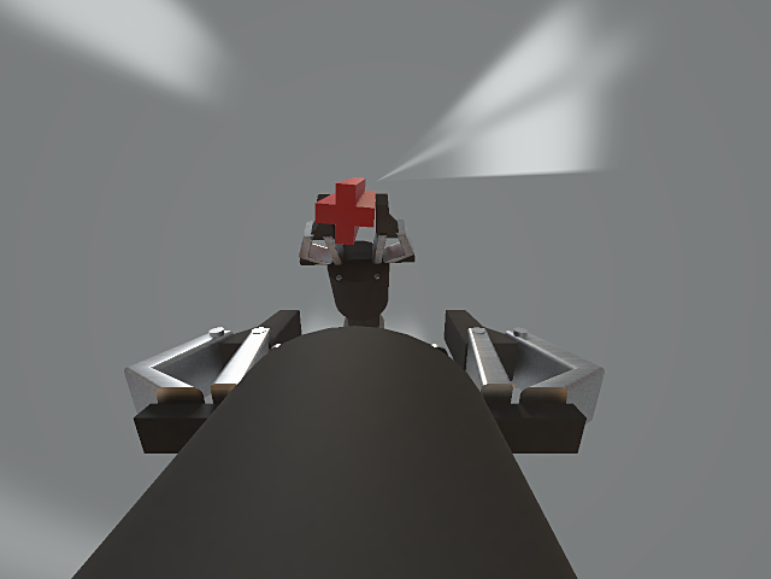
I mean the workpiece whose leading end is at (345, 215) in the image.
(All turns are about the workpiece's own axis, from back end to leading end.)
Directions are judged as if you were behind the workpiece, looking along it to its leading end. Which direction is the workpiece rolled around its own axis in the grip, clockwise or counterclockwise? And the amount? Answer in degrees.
counterclockwise, 6 deg
